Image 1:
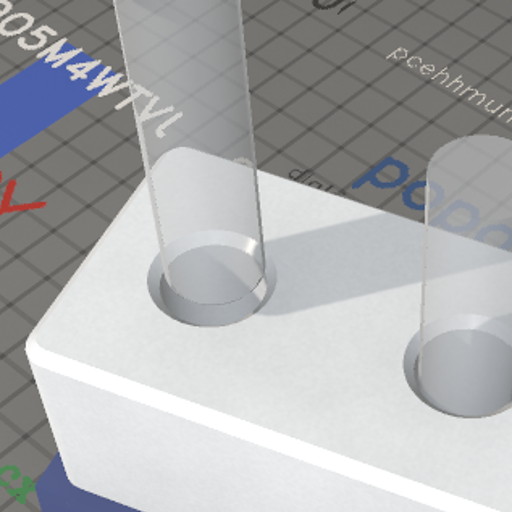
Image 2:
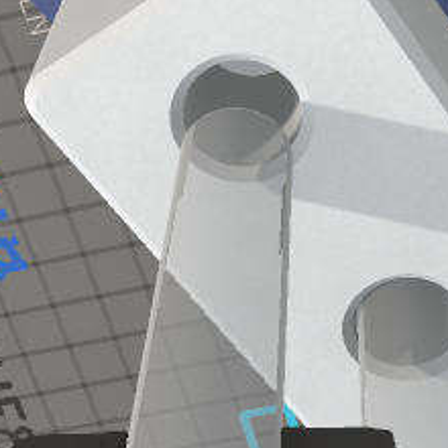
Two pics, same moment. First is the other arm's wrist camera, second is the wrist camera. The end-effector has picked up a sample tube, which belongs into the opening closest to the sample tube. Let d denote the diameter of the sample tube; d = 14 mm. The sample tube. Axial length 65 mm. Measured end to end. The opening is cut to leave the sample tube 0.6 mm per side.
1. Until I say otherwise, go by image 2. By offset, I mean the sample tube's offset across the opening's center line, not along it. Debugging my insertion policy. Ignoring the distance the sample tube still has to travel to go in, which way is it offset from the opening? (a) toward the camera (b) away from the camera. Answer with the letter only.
b
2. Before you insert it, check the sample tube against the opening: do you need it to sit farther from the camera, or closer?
Closer
